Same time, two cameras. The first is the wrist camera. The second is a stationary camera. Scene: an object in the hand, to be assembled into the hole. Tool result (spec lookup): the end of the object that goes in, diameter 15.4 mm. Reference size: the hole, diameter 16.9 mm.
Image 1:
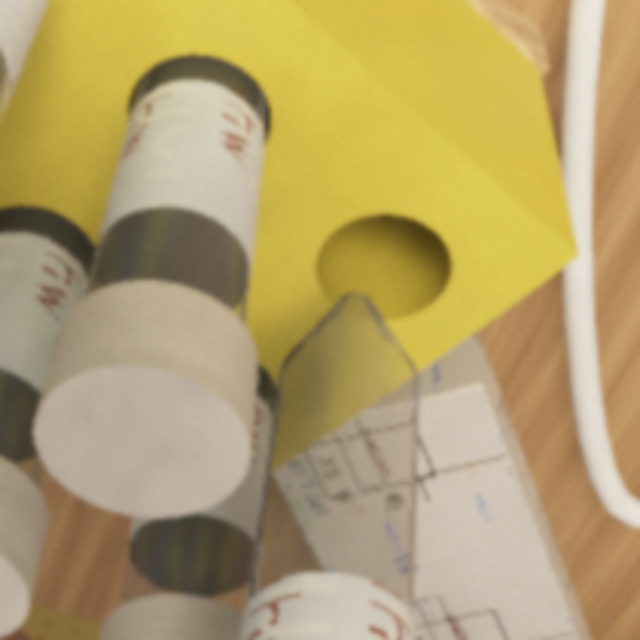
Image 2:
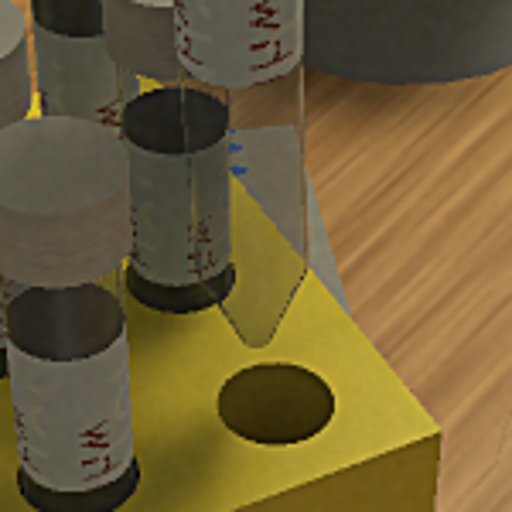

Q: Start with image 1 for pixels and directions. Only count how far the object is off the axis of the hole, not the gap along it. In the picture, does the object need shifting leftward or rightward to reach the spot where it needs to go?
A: It needs shifting rightward.

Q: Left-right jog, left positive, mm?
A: -3 mm

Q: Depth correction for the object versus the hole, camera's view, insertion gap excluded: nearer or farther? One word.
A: farther

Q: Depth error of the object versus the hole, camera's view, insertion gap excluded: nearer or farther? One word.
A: nearer

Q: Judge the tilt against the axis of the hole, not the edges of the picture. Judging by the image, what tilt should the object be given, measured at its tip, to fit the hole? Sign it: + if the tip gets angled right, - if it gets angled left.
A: -3°

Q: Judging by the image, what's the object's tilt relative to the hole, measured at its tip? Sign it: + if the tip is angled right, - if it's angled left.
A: 3°

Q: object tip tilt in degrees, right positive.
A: 3
